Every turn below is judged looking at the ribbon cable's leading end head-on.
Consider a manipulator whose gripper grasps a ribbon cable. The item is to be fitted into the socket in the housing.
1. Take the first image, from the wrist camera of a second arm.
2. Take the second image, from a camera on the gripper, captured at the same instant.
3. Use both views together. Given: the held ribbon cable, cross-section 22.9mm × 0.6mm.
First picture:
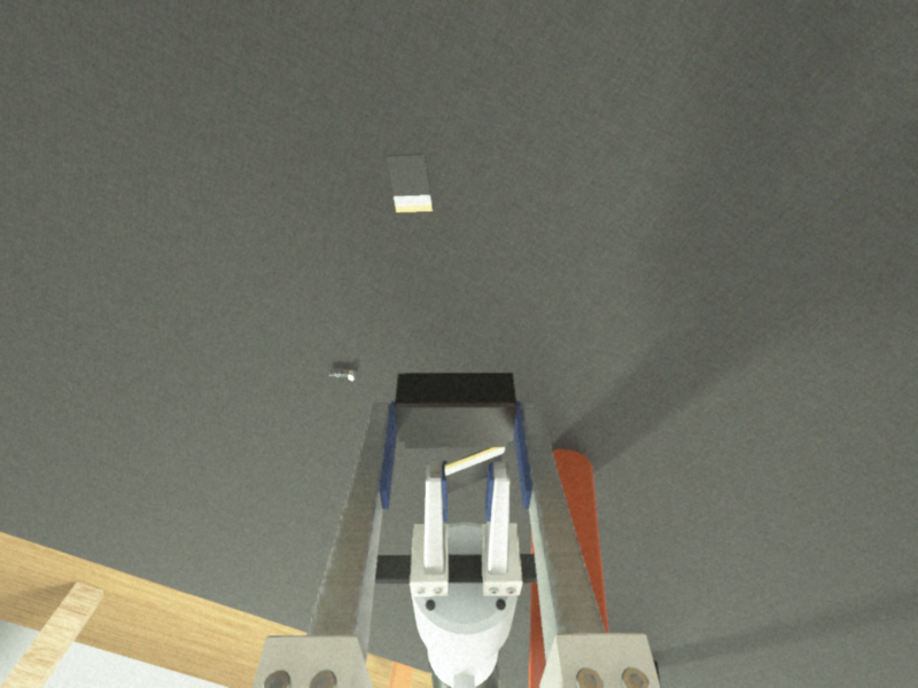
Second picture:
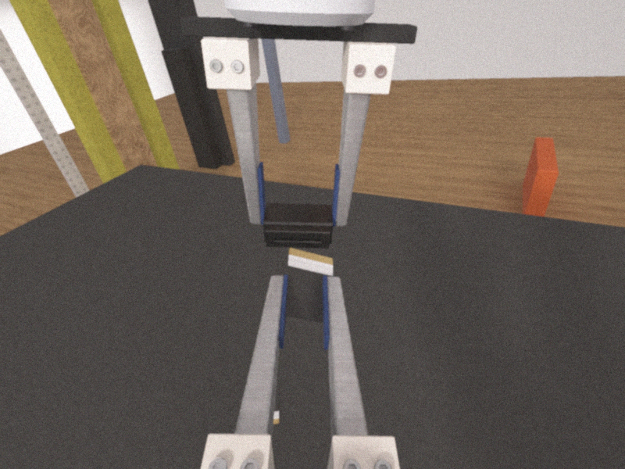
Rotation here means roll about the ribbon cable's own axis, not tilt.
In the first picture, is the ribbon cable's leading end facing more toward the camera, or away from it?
Toward
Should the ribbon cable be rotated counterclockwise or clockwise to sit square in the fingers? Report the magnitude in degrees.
Clockwise, 22°
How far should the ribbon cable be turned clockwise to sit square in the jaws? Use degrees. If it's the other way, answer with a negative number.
+22
